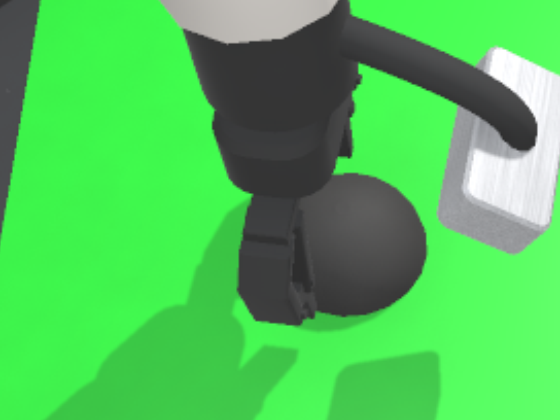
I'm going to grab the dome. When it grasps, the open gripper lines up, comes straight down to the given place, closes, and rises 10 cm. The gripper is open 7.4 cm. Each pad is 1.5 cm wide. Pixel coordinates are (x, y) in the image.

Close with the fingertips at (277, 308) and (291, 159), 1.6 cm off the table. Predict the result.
It slips out as the fingers close.
